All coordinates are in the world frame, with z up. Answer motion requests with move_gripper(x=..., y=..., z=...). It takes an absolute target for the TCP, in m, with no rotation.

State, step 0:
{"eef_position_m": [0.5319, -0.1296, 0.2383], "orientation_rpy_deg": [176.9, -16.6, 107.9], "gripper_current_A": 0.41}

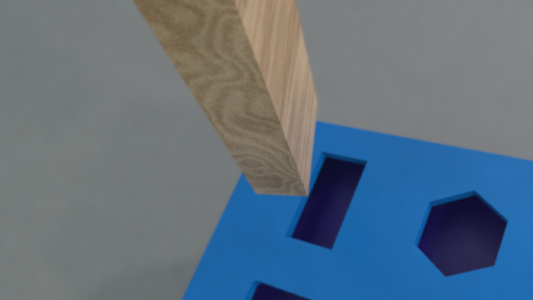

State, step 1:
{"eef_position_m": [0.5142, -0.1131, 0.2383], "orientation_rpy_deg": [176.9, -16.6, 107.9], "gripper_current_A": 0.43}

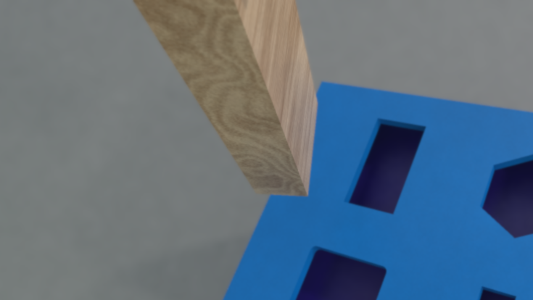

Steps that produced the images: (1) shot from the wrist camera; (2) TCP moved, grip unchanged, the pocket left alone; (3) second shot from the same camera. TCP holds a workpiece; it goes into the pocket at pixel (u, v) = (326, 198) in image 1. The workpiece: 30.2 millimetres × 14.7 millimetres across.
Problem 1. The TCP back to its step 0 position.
move_gripper(x=0.5319, y=-0.1296, z=0.2383)
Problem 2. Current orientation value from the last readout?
[176.9, -16.6, 107.9]
